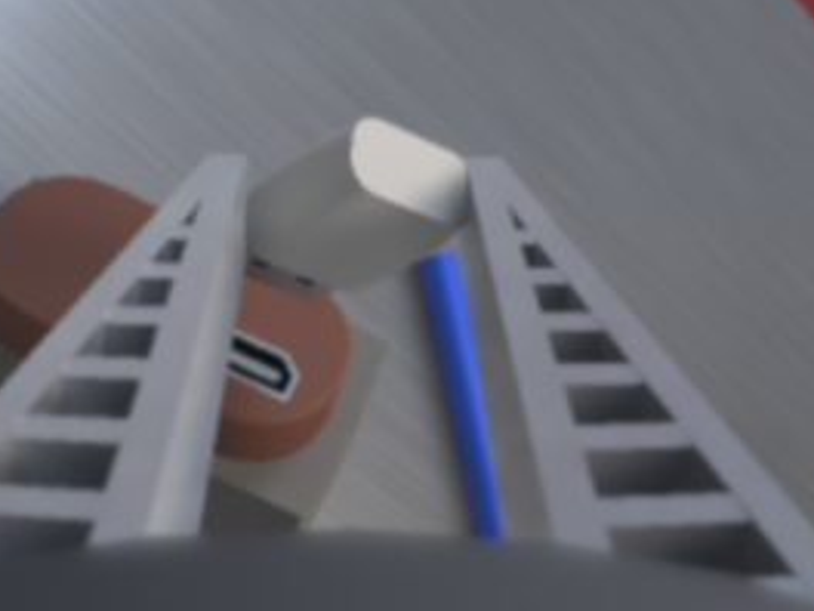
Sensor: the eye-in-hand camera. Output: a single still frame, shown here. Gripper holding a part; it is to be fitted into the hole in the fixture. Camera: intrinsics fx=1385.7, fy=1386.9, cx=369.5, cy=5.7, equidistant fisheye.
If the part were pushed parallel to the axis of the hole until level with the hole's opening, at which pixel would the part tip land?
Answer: (249, 331)
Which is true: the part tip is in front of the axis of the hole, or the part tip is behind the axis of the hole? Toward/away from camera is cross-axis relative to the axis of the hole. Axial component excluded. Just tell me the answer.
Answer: behind
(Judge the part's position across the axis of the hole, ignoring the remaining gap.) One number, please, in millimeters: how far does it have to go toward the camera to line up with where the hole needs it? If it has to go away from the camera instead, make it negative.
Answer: +3.8 mm
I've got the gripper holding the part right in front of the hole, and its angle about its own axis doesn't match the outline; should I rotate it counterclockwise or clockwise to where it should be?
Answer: Rotate it 22° clockwise.
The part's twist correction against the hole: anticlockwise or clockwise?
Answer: The twist correction is clockwise.
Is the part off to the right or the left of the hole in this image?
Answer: The right
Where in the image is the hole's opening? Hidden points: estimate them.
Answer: (238, 355)
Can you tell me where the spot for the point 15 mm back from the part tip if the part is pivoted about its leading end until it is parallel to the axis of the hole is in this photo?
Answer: (284, 187)
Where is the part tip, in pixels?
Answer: (264, 267)
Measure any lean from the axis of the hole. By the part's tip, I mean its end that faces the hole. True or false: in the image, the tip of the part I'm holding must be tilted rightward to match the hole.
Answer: True
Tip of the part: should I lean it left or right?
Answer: Right.
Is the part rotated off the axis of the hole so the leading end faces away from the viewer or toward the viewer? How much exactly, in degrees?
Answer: 7° away
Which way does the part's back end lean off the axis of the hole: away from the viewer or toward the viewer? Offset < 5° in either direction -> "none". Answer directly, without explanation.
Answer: toward
